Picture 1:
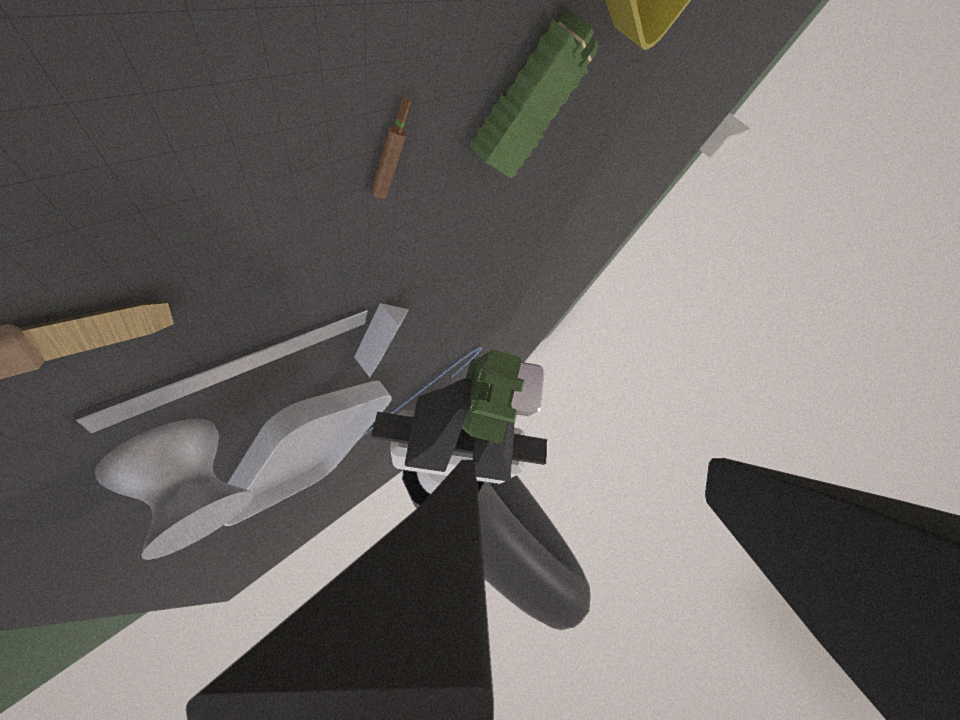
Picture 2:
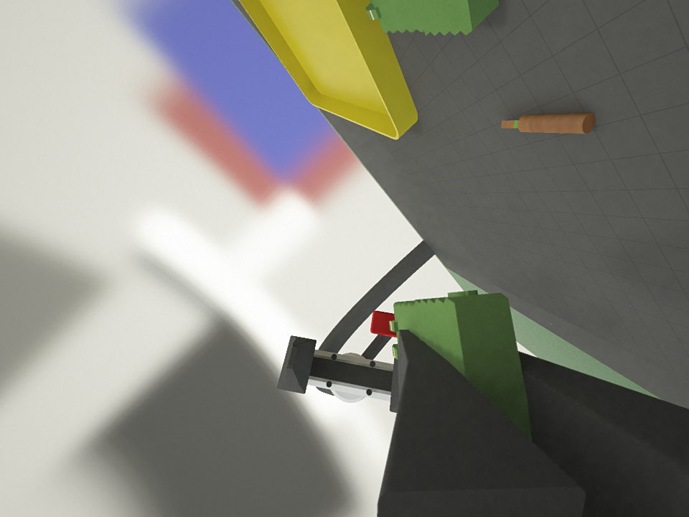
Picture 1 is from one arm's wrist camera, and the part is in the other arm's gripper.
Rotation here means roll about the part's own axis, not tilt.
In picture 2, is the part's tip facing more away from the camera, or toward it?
away
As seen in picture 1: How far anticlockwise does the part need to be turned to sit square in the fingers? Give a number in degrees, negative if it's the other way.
5
